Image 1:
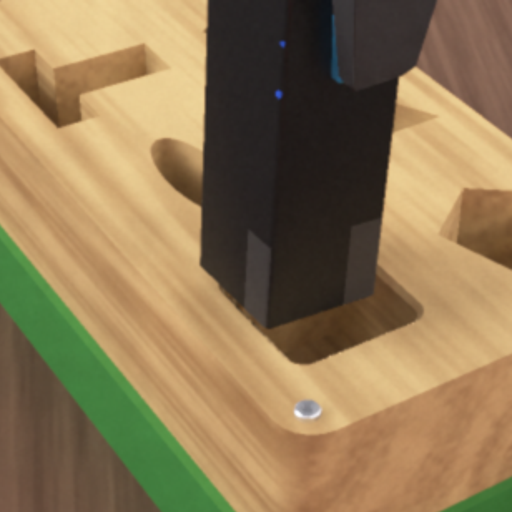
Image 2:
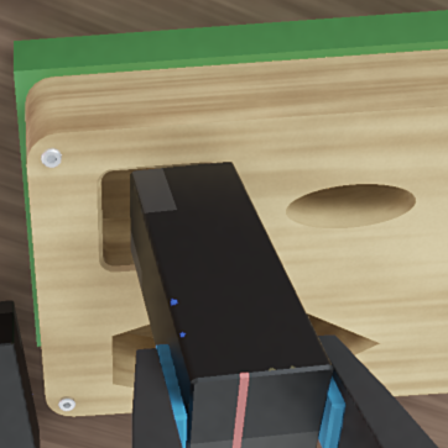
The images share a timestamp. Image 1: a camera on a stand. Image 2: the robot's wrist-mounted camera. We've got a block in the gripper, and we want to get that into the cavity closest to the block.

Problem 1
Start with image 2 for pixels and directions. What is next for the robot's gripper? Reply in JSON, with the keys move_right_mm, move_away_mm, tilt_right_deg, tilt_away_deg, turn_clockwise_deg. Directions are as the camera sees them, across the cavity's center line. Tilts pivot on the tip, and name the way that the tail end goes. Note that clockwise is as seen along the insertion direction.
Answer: {"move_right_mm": -5.2, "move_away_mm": 3.2, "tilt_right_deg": -1, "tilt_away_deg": -5, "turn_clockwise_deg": 1}
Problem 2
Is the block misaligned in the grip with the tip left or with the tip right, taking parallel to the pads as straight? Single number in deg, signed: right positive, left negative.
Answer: -2
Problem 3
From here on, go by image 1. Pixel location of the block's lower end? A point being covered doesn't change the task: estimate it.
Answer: [286, 281]
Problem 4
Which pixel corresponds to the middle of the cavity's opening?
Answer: [320, 297]
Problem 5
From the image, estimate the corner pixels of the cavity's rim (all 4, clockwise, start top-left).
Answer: [218, 281], [341, 236], [424, 313], [297, 364]
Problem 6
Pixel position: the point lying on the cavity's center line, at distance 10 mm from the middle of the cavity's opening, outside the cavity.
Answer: [322, 251]
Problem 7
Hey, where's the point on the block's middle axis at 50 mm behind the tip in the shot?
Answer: [306, 7]
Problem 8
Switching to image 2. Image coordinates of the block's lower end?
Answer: [179, 207]
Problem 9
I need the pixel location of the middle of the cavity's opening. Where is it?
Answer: [159, 219]
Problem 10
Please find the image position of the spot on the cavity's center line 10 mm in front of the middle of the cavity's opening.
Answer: [165, 243]
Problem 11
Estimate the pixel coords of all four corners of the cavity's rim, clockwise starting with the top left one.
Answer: [101, 173], [219, 165], [212, 262], [103, 269]
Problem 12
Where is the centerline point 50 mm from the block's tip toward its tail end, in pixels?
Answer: [239, 372]
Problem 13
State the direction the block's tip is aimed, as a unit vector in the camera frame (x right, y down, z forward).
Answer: [-0.06, -0.60, 0.80]
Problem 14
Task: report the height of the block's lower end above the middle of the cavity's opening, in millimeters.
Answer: 3 mm
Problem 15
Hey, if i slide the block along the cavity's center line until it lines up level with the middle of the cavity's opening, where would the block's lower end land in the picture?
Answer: [177, 201]
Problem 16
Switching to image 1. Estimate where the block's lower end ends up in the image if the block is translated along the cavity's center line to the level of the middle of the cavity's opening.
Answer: [286, 292]
